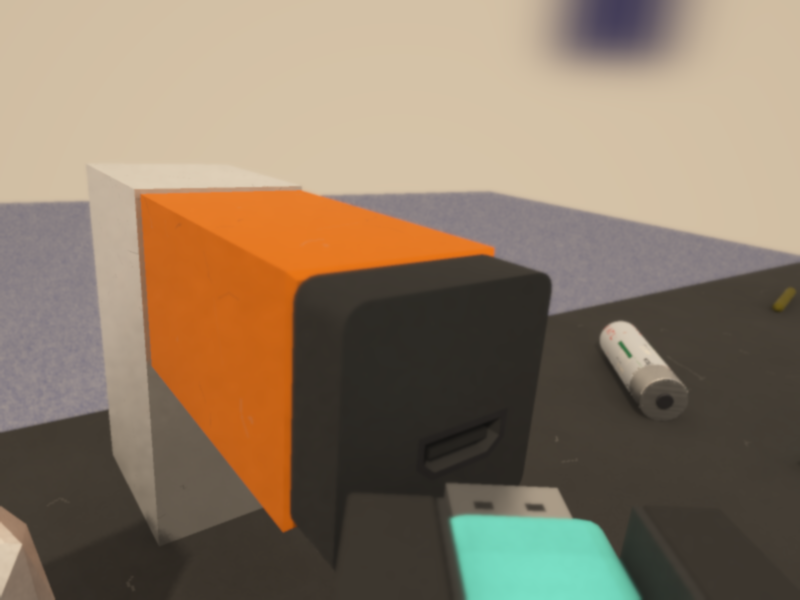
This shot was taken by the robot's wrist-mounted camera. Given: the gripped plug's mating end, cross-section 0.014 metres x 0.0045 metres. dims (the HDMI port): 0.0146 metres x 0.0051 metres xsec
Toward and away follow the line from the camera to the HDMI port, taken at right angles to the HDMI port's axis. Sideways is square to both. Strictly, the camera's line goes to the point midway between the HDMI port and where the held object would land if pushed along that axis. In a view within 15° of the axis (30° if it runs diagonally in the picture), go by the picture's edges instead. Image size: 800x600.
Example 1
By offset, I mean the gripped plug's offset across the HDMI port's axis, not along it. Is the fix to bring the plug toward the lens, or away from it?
Away from the lens, 1 mm.
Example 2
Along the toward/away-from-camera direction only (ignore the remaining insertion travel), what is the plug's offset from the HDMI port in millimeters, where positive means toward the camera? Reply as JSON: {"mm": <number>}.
{"mm": 1}
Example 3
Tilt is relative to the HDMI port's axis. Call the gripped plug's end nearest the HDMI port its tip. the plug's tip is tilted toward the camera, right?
no
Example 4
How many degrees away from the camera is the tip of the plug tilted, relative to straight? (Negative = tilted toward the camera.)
28°
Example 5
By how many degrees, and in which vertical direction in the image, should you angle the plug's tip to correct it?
21° down
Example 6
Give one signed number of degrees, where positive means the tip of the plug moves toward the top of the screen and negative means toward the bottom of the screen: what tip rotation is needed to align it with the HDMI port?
-21
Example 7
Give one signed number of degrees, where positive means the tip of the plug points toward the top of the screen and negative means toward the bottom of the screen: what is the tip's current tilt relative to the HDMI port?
21
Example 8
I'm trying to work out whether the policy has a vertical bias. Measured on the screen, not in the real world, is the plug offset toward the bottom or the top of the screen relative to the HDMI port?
Bottom
